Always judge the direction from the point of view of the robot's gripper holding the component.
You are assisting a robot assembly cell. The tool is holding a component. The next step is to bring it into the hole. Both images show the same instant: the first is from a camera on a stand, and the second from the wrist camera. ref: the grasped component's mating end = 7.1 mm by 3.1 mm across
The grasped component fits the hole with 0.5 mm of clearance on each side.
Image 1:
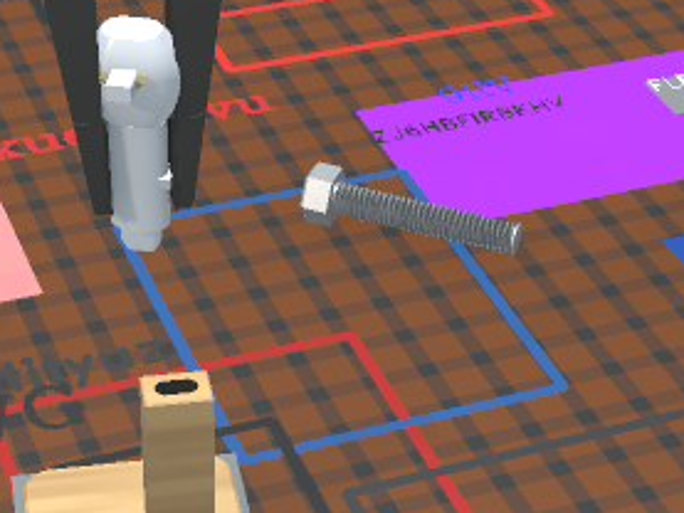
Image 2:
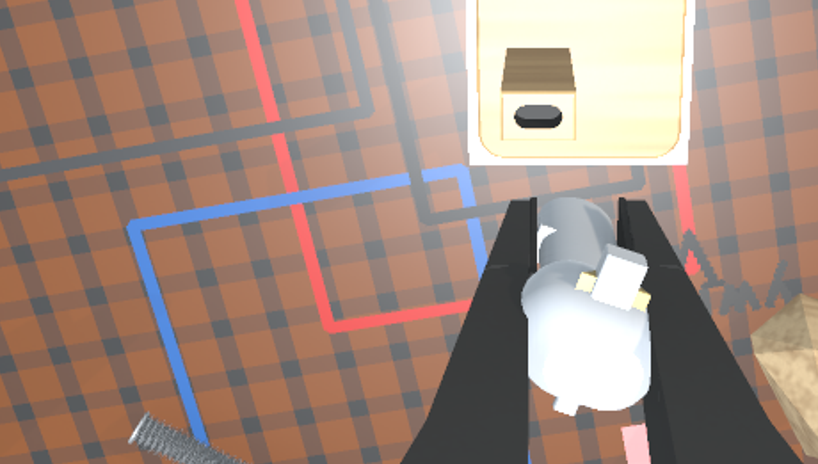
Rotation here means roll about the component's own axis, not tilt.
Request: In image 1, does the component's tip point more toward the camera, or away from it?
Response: away
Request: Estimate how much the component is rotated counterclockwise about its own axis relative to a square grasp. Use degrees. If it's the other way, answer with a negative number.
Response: -20
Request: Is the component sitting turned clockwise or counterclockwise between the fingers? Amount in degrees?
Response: 20° clockwise
